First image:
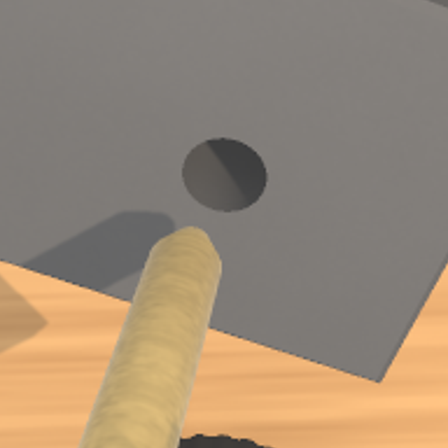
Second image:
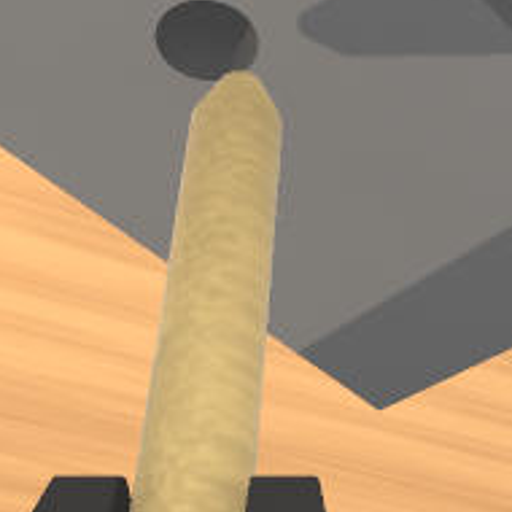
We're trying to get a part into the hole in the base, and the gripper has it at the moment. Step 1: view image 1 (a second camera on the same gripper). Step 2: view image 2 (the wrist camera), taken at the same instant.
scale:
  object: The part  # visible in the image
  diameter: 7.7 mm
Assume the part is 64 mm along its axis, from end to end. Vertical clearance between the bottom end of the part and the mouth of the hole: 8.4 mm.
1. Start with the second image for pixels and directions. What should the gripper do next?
Tilt the part's tail end 2 degrees closer to the camera, pivoting on its tip. Shift the part 3.6 mm left and 2.4 mm farther from the camera. Then slide it straight in.
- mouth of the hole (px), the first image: [224, 175]
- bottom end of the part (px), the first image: [192, 241]
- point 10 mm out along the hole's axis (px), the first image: [213, 224]
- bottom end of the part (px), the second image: [241, 87]
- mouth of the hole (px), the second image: [207, 41]
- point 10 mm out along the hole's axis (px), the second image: [194, 113]
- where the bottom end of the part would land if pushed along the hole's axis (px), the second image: [249, 28]
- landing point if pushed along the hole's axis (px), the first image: [202, 200]
